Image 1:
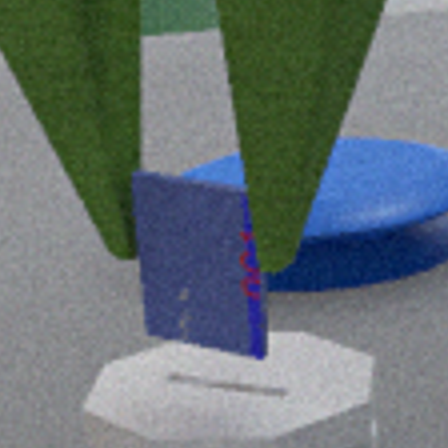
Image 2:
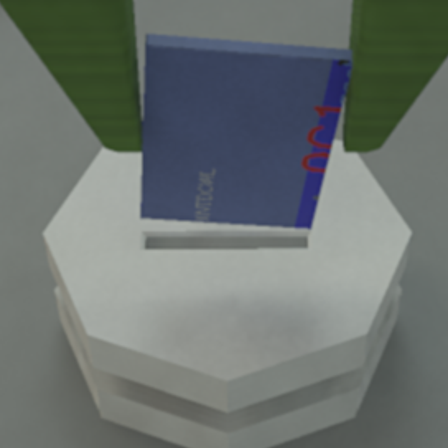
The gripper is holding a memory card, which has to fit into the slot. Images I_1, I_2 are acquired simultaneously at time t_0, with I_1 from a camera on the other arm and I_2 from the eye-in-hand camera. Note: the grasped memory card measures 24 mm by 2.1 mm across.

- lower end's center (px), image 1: [206, 345]
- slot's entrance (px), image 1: [224, 385]
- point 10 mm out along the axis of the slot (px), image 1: [220, 333]
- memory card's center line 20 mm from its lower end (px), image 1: [199, 244]
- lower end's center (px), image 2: [226, 218]
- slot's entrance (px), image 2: [226, 240]
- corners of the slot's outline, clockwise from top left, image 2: [145, 233], [308, 233], [308, 246], [144, 246]
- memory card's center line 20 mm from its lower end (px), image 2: [240, 119]
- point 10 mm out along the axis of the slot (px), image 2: [225, 190]
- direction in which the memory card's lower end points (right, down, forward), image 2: [-0.10, 0.45, 0.89]
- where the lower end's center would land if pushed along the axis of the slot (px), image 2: [226, 266]
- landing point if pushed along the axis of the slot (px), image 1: [210, 395]
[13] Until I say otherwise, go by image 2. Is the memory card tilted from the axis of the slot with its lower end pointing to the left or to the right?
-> left
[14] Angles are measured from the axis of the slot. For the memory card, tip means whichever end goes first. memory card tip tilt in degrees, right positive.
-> -5
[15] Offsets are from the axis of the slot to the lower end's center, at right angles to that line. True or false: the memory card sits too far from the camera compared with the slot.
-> False
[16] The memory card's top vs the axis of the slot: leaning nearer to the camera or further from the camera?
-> nearer
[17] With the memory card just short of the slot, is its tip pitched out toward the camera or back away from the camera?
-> Back away from the camera
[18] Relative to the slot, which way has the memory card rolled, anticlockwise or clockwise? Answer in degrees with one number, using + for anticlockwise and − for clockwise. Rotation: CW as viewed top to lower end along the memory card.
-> 0
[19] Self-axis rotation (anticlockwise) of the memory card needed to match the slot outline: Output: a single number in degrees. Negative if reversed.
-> 0
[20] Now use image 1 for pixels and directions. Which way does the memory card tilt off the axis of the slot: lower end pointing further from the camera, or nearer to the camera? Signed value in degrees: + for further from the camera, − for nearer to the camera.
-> +9
